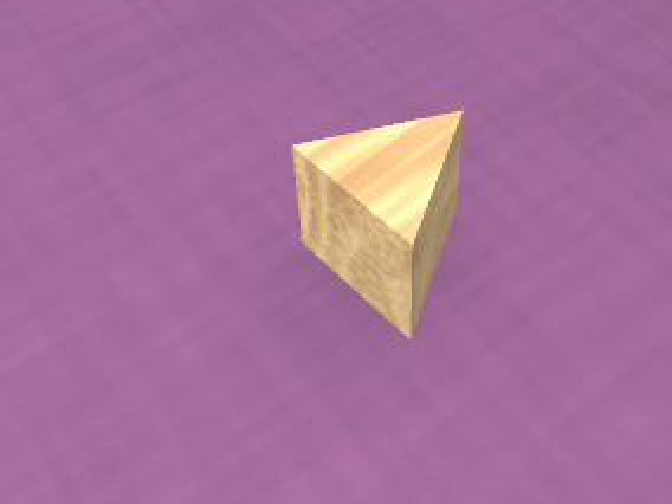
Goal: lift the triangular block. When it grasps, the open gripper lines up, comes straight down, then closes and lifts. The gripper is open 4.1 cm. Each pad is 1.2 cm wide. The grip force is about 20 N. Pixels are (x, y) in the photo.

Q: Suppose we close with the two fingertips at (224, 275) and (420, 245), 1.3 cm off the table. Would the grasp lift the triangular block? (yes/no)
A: no
